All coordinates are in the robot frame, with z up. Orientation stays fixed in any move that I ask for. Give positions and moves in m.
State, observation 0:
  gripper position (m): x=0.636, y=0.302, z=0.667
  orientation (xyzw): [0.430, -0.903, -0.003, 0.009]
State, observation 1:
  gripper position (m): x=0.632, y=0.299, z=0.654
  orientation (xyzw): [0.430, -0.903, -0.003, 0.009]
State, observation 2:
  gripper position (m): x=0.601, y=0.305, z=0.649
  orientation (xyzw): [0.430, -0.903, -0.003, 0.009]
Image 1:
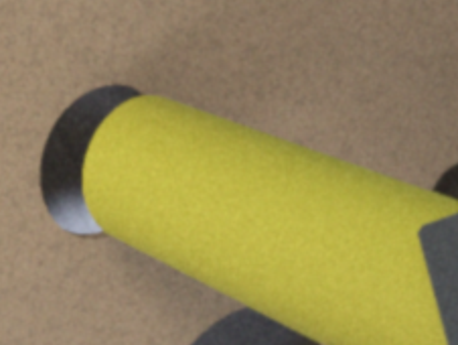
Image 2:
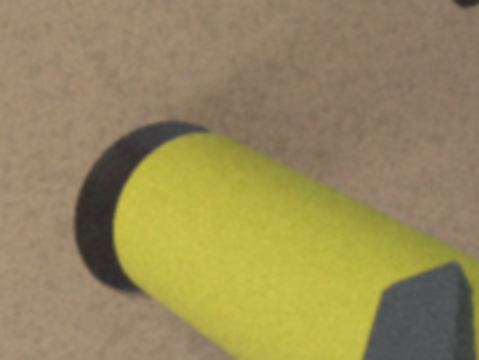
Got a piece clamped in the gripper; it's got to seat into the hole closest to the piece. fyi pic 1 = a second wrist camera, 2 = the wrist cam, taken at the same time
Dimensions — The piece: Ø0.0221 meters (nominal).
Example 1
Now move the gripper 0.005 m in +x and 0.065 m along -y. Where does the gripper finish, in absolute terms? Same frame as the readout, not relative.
x=0.606, y=0.240, z=0.649
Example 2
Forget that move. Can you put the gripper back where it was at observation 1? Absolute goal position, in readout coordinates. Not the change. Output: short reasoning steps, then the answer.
Now at x=0.601, y=0.305, z=0.649
Move by x=0.031, y=-0.006, z=0.005
x: 0.601 + 0.031 = 0.632
y: 0.305 - 0.006 = 0.299
z: 0.649 + 0.005 = 0.654
Answer: x=0.632, y=0.299, z=0.654
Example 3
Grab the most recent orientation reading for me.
[0.430, -0.903, -0.003, 0.009]
